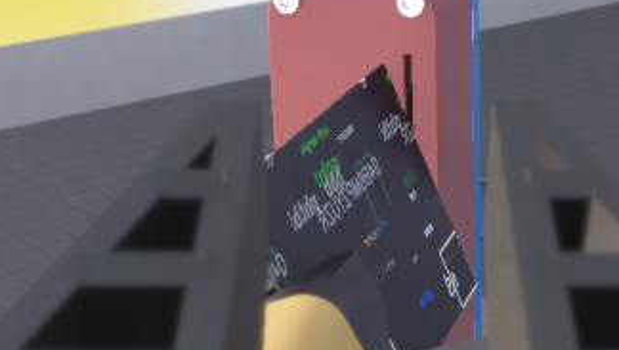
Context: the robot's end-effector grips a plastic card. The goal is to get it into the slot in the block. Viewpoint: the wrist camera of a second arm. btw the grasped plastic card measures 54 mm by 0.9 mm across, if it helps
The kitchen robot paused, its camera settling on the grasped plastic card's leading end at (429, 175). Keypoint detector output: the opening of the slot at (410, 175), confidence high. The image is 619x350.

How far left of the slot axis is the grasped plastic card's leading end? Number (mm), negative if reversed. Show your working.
Tip at (429, 175), slot at (410, 175)
Gap along the axis ≈ 0.4 mm
Pushed straight in, it lands at (430, 175)
Its miss has a component of 19.8 px right
Scale that way ≈ 4.4 px/mm
Offset = 19.8 / 4.4 = 4.5 mm
Answer: -4.5

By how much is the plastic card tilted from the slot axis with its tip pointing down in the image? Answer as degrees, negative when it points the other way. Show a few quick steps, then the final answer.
Tip at (429, 175)
50 mm back along its center line: (362, 256)
If it were straight, that would be at (369, 257)
The difference has a component of 0.1 px down in the image
At about 4.94 px/mm, that's 0.1 / 4.94 = 0.0 mm
Its tail end leans asin(0.0 / 50) = 0° that way
Answer: 0

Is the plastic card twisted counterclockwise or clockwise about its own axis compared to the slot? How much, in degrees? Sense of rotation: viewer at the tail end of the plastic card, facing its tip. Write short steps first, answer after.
Across its tip, its midline runs from (384, 69) to (473, 279)
Matched to the slot, that would run from (427, 62) to (431, 283)
So it's rolled about 22° counterclockwise
Answer: 22 degrees counterclockwise
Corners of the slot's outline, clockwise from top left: (404, 58), (411, 58), (416, 286), (410, 285)
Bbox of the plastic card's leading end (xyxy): [383, 68, 475, 279]
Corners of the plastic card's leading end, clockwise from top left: (383, 70), (386, 68), (475, 278), (471, 279)
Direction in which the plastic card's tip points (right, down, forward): [0.29, -0.31, 0.91]
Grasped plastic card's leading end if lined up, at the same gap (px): (410, 175)
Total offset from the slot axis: 4.5 mm
